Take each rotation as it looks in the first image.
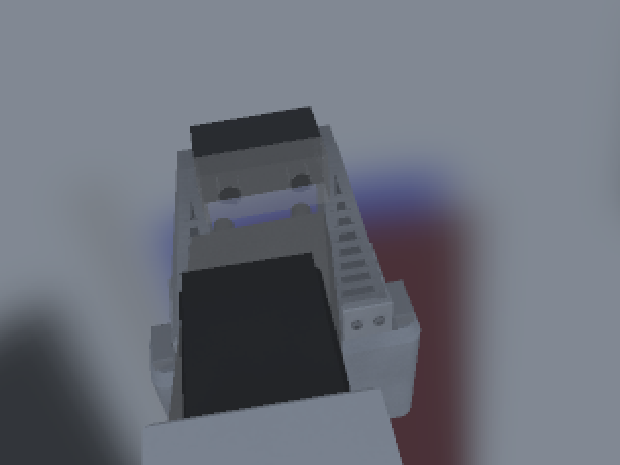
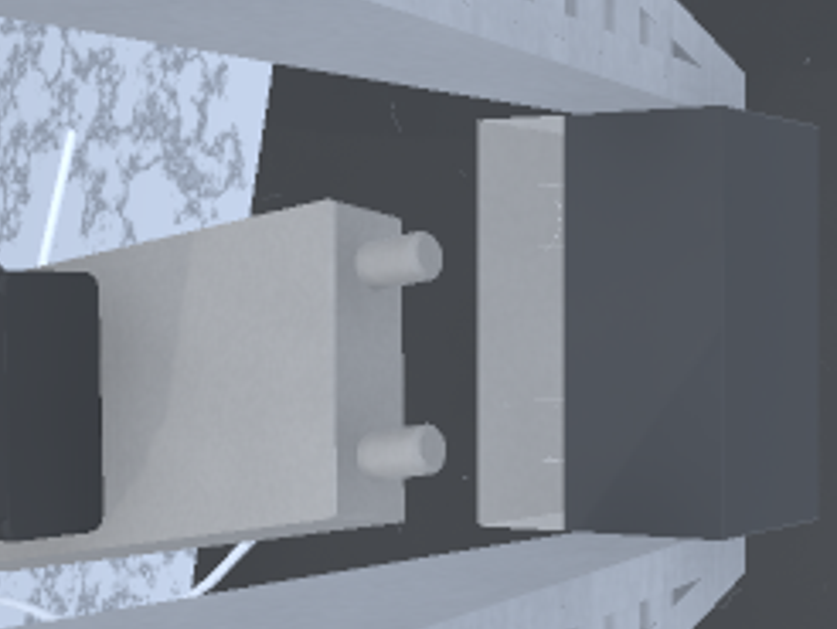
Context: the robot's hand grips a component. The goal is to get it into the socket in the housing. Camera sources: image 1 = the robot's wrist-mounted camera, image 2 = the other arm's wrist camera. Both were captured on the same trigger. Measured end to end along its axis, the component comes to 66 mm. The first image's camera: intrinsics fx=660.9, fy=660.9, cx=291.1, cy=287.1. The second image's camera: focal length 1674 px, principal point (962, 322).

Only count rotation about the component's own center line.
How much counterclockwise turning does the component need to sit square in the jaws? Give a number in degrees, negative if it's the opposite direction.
-8
